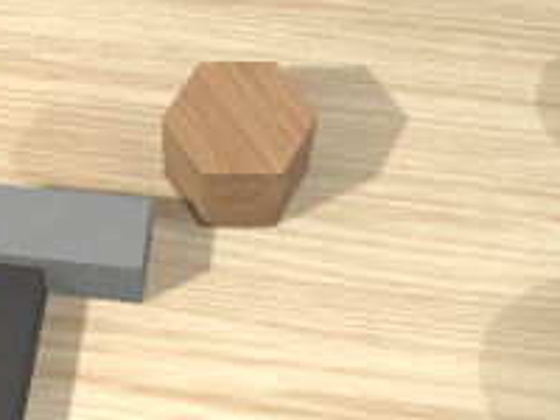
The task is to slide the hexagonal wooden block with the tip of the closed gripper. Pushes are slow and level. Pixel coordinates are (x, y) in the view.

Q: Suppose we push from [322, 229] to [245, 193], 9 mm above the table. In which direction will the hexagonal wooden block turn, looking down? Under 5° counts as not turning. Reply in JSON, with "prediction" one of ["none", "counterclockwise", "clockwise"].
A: {"prediction": "clockwise"}
